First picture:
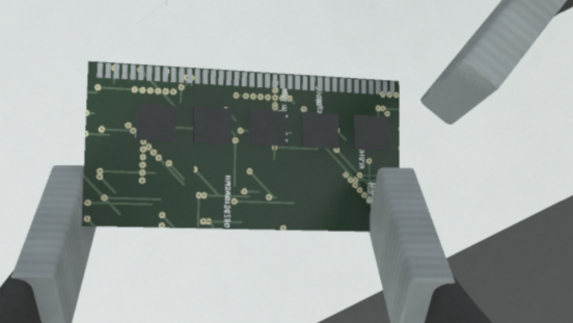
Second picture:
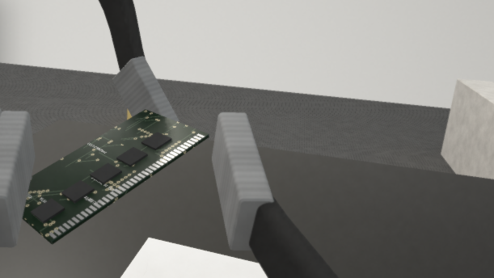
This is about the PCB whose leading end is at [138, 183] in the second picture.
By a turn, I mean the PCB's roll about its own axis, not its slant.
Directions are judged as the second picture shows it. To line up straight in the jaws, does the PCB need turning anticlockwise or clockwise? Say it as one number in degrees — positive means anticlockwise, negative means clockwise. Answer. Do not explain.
-12
